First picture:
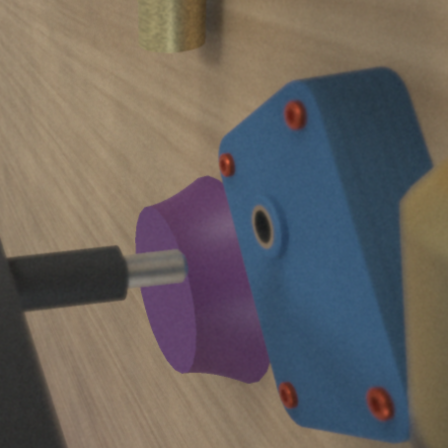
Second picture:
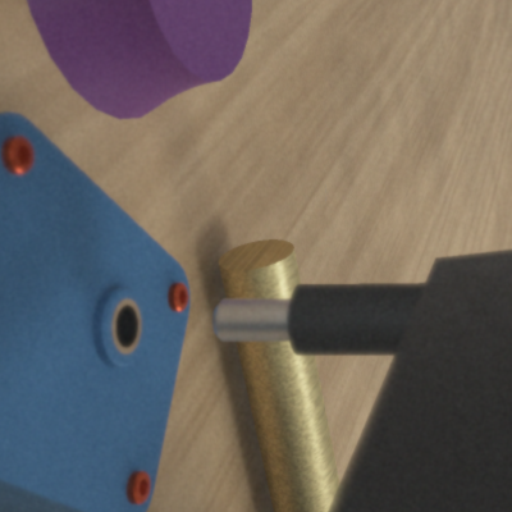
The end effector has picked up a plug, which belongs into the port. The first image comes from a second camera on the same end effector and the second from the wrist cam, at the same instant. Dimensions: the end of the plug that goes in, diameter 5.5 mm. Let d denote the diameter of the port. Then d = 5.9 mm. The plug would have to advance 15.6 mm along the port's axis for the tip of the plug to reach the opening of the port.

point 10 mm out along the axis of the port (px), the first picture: [207, 236]
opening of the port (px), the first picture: [262, 226]
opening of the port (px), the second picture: [126, 326]
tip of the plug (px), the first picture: [183, 265]
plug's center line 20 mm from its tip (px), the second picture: [367, 319]

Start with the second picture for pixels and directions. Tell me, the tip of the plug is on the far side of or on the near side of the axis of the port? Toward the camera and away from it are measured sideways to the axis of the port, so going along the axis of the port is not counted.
near side

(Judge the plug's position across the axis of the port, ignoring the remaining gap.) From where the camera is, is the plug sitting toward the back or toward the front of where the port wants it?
front
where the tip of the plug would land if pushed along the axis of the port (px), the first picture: [272, 249]

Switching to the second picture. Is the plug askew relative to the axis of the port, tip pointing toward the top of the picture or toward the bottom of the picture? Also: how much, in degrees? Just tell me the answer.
up, 1.8 degrees

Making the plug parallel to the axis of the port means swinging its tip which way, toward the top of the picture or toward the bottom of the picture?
down
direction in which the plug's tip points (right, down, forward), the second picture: [-0.99, 0.02, 0.12]
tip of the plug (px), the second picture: [218, 320]
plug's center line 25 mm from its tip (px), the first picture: [36, 282]

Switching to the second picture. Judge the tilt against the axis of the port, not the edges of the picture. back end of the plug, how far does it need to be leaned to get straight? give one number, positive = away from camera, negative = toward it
-2.8°
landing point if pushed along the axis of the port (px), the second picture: [109, 324]

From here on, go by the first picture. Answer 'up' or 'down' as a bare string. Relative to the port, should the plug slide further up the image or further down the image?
up

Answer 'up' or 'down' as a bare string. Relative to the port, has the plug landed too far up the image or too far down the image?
down
